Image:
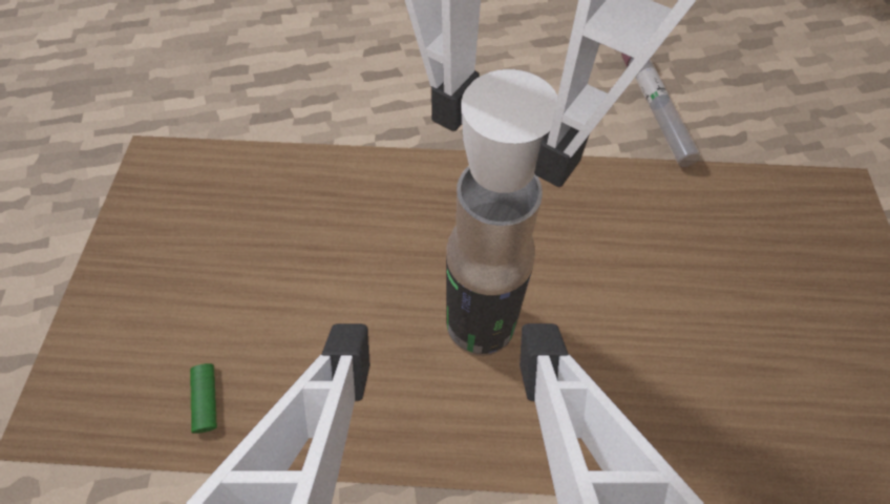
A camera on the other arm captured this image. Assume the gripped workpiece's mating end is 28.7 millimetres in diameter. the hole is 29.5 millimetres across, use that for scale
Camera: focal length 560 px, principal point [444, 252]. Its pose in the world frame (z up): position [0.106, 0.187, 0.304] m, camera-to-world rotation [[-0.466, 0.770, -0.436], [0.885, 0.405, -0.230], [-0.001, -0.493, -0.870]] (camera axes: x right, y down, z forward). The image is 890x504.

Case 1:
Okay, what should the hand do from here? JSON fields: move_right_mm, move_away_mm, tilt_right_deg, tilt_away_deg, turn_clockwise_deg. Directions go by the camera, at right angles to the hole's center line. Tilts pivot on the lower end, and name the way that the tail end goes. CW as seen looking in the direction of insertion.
{"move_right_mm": 0.1, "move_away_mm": 0.2, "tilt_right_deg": 0, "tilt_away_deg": 0, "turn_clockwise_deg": 0}

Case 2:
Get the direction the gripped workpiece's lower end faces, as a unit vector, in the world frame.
[-0.01, 0.00, -1.00]

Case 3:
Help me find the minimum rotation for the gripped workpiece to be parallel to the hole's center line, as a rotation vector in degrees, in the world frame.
[0, 0, 0]

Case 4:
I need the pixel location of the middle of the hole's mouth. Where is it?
[499, 188]

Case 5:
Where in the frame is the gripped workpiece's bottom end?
[502, 166]

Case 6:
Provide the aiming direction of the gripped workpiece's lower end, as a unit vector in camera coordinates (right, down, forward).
[0.01, 0.49, 0.87]

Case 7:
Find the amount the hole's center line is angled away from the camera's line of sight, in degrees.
36.3

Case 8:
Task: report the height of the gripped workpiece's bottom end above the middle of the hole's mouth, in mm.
13.8

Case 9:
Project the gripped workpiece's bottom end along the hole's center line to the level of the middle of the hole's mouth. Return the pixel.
[499, 189]

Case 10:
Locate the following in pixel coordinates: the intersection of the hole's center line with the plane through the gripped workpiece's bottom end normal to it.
[503, 165]

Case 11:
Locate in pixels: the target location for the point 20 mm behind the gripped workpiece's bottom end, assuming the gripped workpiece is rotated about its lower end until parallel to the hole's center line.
[508, 127]
